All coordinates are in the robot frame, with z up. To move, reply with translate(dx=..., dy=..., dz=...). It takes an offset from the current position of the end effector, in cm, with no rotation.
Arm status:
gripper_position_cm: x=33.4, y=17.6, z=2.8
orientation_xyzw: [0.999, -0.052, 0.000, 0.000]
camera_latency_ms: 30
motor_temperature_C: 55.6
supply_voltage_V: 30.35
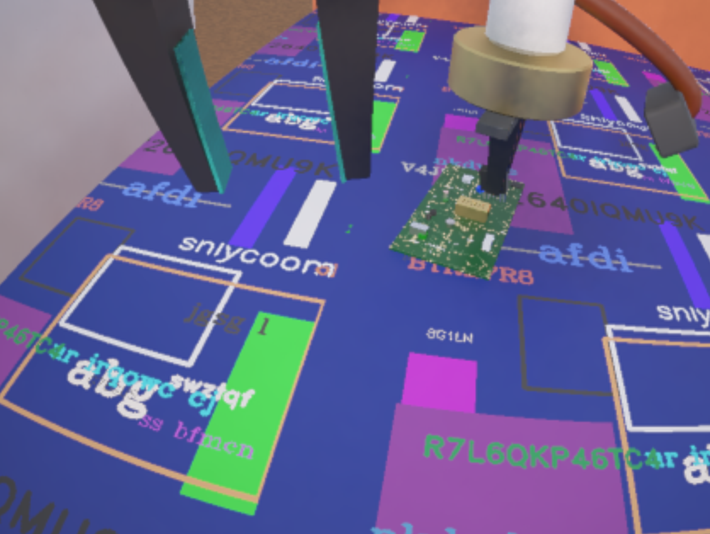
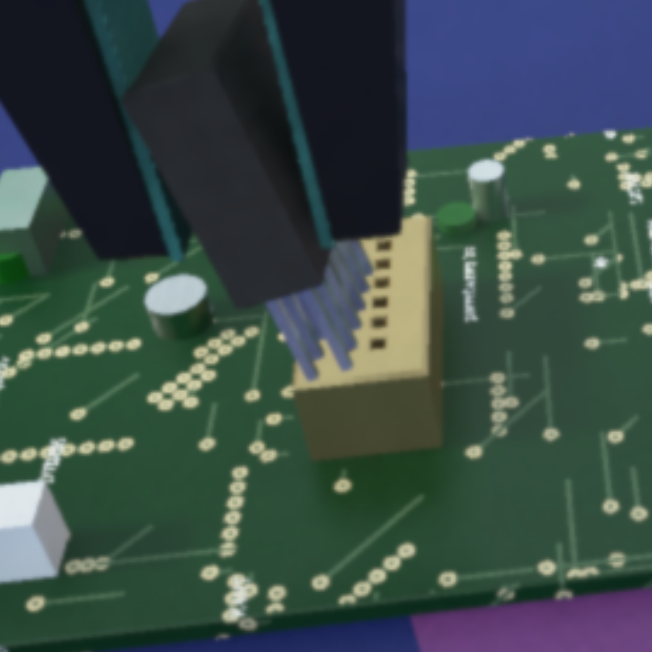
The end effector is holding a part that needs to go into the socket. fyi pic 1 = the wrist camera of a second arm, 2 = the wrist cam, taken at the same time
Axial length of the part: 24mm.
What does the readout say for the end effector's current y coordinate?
17.6 cm

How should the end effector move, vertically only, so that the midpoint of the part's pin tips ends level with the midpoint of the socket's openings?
translate(dx=0.0, dy=0.0, dz=-0.8)

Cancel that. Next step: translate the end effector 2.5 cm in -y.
translate(dx=0.0, dy=-2.5, dz=0.0)
